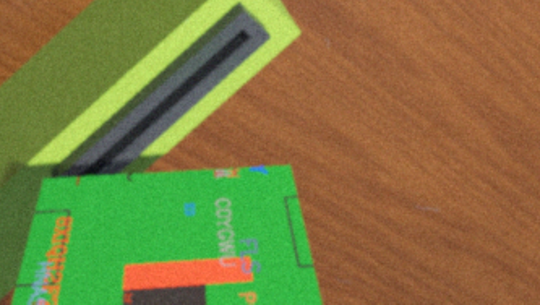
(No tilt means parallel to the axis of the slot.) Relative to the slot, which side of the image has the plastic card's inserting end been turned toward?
Right
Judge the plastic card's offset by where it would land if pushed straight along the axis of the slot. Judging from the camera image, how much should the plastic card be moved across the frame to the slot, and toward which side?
1 mm toward the right
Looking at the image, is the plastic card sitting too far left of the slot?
Yes
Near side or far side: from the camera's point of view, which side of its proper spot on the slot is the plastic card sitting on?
Far side
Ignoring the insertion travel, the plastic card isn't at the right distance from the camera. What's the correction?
Bring it closer to the camera.
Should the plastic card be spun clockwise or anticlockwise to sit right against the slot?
anticlockwise
